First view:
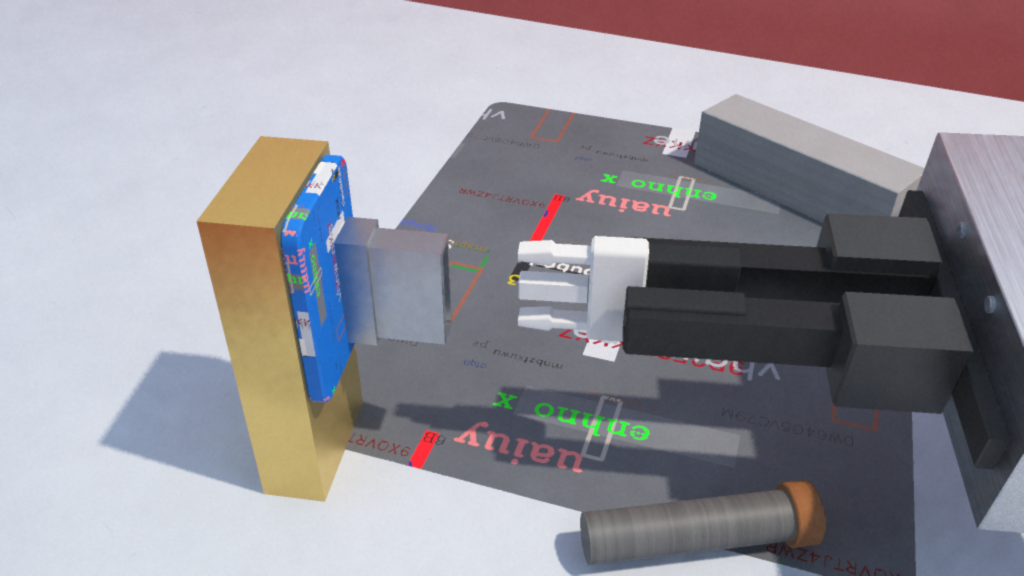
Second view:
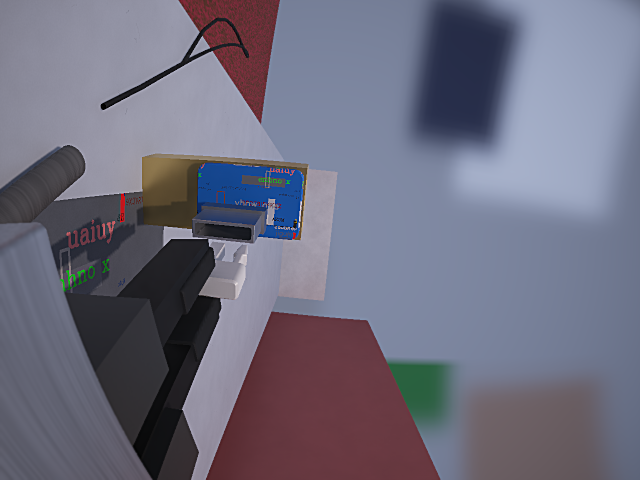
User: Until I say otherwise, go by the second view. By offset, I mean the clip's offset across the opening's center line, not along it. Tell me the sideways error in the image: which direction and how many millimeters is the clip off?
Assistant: Right, 4.8 mm
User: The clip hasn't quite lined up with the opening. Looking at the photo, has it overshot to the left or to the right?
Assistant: It has overshot to the right.
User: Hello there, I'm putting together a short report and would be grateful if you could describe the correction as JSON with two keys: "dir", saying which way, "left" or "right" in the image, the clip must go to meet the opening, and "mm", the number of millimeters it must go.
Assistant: {"dir": "left", "mm": 4.8}
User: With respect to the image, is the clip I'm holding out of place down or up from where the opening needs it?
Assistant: down
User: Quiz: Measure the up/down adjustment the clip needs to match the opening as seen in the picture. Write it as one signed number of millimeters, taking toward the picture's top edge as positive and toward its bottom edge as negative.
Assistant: +1.2 mm
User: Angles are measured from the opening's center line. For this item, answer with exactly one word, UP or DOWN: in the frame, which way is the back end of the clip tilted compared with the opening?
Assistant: DOWN
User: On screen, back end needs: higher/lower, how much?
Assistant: Higher, 2°
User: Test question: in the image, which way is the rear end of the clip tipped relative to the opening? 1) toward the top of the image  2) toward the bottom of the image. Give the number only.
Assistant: 2
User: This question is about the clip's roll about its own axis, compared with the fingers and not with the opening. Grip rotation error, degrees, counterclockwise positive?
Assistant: -7°
